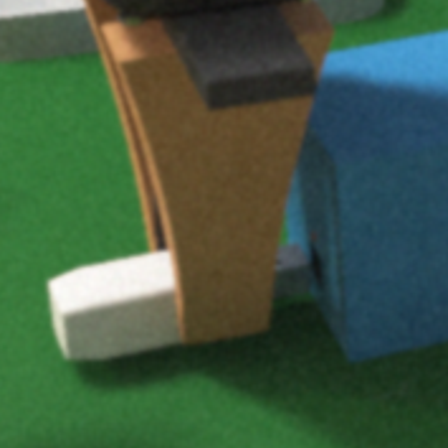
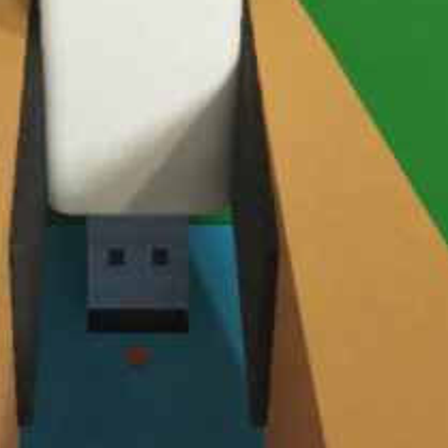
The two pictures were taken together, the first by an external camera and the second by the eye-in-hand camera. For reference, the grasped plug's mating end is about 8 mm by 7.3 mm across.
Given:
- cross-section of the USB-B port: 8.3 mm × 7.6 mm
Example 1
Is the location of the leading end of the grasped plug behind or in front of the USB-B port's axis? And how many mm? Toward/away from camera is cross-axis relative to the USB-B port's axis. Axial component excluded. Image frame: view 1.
0.0 mm
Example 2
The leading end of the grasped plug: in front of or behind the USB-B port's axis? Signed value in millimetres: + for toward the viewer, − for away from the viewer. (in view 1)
0.0
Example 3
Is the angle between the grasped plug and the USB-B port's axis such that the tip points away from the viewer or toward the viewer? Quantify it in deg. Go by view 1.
Toward, 0.1°
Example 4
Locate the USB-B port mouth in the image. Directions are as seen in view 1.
(316, 266)
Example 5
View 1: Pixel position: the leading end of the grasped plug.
(305, 268)
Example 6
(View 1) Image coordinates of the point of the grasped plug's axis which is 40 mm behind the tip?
(98, 312)
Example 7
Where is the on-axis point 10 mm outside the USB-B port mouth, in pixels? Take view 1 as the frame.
(266, 276)
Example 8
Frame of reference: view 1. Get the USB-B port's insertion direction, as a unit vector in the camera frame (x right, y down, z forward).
[0.91, -0.19, 0.37]
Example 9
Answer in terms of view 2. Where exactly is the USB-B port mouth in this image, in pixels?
(137, 300)
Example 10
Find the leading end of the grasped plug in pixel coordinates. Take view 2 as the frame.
(137, 279)
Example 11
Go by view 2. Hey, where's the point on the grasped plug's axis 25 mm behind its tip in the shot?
(139, 26)
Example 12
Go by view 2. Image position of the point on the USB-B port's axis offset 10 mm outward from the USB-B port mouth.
(138, 206)
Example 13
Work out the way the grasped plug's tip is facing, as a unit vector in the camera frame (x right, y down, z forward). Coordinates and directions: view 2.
[0.00, 0.88, 0.47]
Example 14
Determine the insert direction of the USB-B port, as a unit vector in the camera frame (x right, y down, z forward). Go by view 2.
[0.00, 0.88, 0.47]
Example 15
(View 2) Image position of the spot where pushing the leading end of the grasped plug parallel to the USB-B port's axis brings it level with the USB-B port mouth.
(137, 300)
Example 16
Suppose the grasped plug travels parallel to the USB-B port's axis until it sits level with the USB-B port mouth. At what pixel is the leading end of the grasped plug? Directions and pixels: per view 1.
(316, 266)
